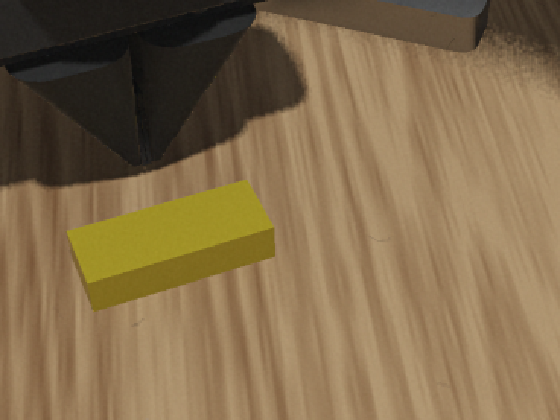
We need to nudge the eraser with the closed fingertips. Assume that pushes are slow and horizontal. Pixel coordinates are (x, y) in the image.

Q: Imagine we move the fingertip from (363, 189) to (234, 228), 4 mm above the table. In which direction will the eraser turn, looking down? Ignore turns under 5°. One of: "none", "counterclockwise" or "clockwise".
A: none
